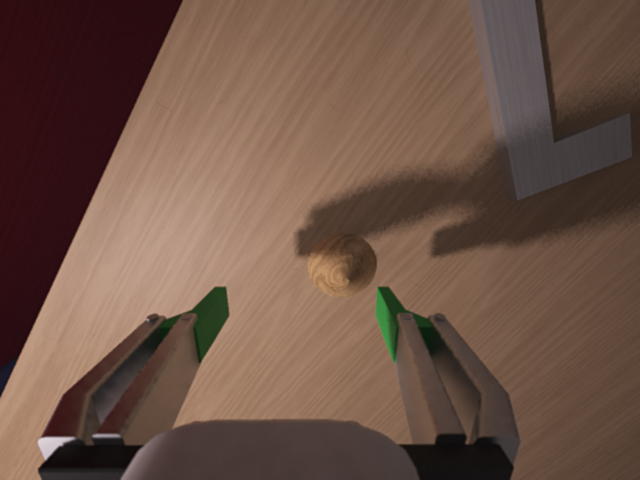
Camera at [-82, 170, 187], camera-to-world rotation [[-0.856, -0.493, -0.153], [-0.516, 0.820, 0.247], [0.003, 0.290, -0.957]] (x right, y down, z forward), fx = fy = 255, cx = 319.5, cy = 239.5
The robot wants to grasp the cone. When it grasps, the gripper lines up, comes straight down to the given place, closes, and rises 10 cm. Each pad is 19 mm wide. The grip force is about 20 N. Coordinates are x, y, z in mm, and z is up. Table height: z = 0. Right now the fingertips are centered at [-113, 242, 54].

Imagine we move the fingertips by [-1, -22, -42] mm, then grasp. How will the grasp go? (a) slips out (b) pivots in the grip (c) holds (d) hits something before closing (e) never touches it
a
